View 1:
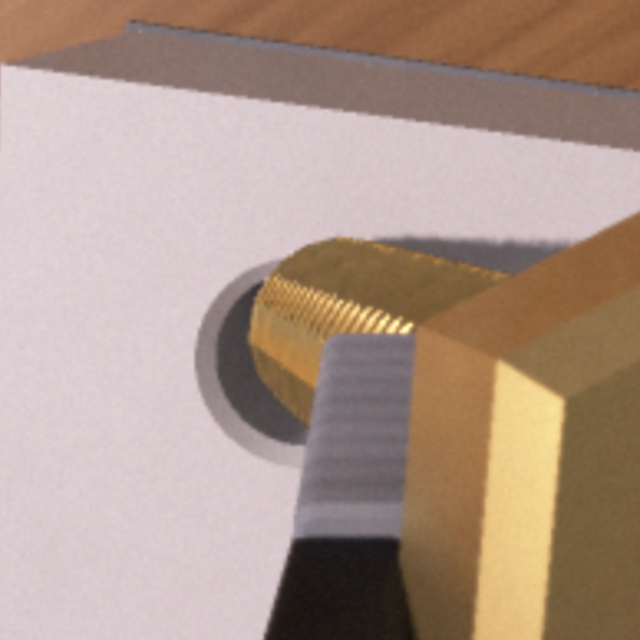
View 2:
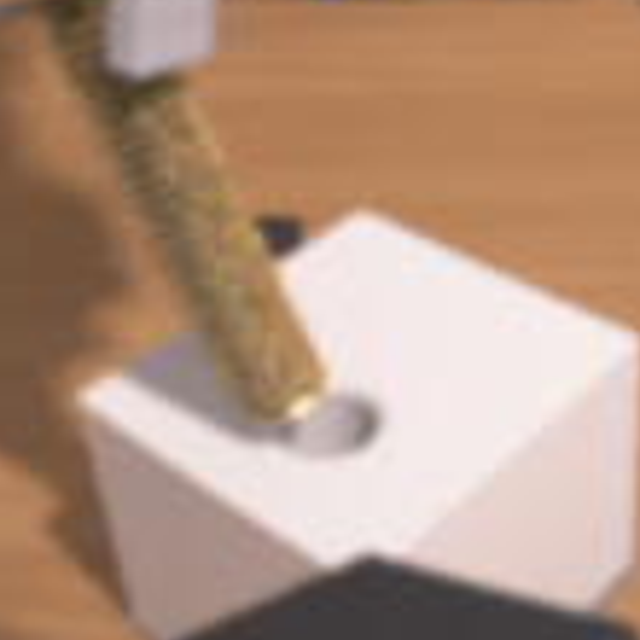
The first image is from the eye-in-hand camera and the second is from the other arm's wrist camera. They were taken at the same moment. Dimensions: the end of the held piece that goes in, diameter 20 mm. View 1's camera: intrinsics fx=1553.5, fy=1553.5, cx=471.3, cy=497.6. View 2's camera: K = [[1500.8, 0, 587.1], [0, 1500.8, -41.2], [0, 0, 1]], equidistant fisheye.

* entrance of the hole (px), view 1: (303, 365)
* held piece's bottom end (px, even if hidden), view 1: (341, 330)
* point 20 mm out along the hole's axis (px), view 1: (283, 416)
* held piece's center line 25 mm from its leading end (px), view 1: (394, 358)
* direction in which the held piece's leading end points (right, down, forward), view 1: [-0.27, -0.20, 0.94]
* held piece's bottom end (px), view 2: (281, 393)
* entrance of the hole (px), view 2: (325, 417)
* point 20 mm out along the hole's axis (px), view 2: (316, 337)
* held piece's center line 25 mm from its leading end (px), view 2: (228, 290)
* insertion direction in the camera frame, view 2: [-0.01, 0.91, 0.42]
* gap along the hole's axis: 8 mm
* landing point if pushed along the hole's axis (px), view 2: (286, 425)
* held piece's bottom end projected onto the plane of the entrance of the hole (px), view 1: (347, 312)
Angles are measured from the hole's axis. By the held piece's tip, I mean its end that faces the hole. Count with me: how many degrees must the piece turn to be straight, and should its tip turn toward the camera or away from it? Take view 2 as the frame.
5 degrees, away from the camera.
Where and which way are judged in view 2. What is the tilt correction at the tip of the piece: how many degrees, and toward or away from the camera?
5° away from the camera
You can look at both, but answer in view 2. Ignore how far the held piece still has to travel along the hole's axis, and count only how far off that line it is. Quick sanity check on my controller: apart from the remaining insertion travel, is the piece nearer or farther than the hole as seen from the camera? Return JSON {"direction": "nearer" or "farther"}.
{"direction": "nearer"}
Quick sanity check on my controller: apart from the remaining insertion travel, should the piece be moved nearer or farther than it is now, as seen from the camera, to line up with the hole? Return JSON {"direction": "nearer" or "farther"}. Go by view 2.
{"direction": "farther"}
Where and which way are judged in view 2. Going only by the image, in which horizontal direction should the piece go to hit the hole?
Rightward
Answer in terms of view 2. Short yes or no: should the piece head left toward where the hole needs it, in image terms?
No
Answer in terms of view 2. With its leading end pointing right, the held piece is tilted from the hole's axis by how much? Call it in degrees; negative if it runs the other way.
+17
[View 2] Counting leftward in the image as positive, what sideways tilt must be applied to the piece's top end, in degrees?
-17°
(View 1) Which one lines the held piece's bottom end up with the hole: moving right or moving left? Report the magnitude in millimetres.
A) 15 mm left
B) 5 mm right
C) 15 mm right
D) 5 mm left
D
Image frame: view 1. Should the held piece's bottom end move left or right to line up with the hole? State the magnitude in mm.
5 mm left
